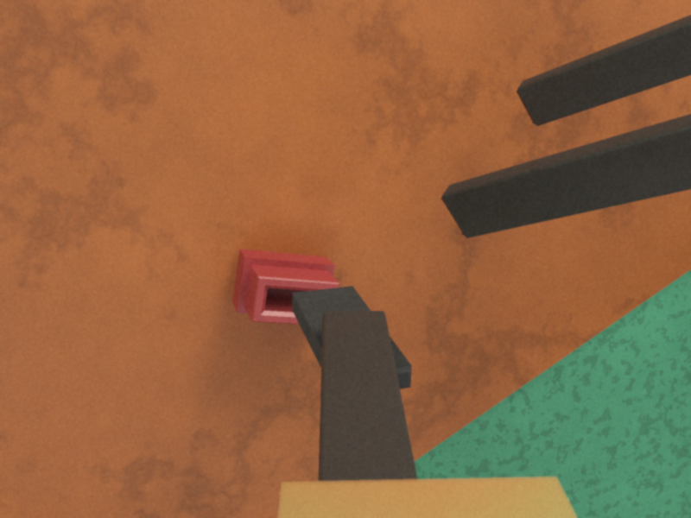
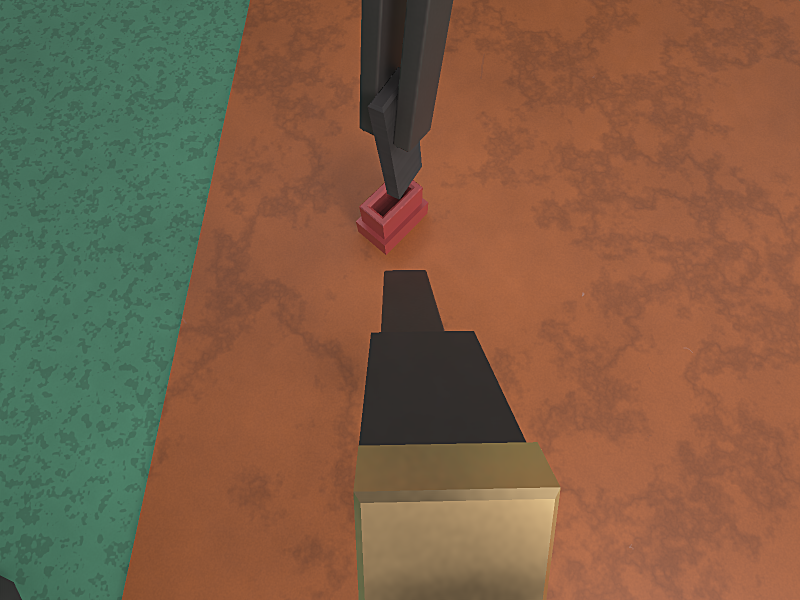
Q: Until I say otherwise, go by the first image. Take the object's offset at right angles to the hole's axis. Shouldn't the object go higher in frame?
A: No
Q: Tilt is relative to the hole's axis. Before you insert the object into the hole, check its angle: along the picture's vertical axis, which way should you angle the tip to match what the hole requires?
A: Down
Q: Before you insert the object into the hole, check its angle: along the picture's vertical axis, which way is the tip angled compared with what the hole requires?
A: Up
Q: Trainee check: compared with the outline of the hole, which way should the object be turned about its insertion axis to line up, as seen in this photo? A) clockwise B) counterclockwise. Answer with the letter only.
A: A
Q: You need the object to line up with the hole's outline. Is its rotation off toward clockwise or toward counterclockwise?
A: It's off toward counterclockwise.
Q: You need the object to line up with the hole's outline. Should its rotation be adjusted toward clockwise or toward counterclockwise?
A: It should be adjusted toward clockwise.
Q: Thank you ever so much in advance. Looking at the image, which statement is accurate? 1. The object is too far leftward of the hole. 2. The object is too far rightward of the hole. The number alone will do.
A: 2
